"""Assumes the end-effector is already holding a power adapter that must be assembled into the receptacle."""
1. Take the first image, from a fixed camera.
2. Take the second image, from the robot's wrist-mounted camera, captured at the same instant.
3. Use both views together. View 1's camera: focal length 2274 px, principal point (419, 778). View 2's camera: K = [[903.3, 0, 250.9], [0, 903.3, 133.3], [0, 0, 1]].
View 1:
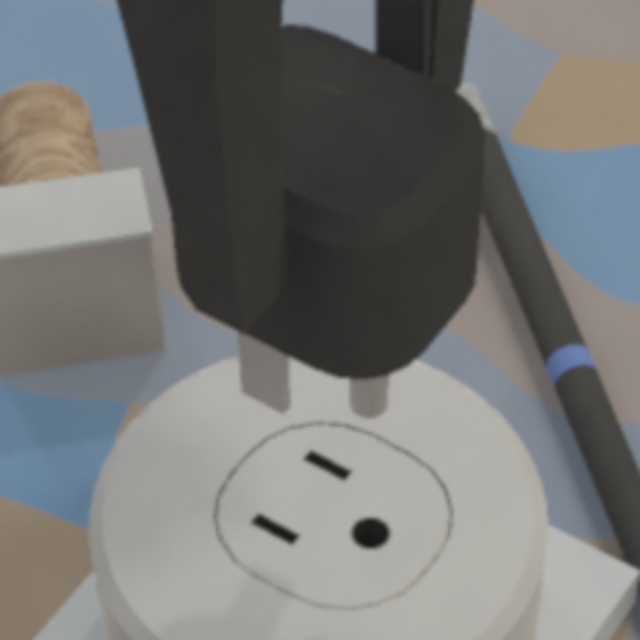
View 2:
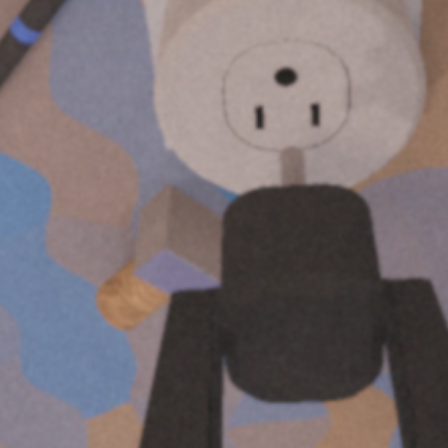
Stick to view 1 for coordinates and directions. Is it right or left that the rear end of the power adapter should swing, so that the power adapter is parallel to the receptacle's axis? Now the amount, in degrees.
0°
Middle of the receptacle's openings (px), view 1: (333, 513)
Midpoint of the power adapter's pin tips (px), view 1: (329, 385)
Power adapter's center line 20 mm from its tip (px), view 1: (327, 273)
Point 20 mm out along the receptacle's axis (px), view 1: (331, 418)
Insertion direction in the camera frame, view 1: [-0.02, 0.50, 0.87]
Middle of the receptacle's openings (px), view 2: (286, 98)
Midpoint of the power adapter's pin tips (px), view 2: (292, 175)
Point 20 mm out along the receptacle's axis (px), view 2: (291, 155)
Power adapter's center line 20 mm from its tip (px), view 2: (297, 247)
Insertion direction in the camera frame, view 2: [-0.01, -0.62, 0.78]
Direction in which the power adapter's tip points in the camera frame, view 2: [-0.01, -0.62, 0.78]
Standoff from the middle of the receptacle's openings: 26.2 mm
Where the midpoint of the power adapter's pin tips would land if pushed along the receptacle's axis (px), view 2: (286, 99)
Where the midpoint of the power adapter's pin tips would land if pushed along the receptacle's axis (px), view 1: (332, 512)
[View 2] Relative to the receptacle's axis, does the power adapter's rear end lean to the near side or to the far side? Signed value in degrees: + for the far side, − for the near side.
0
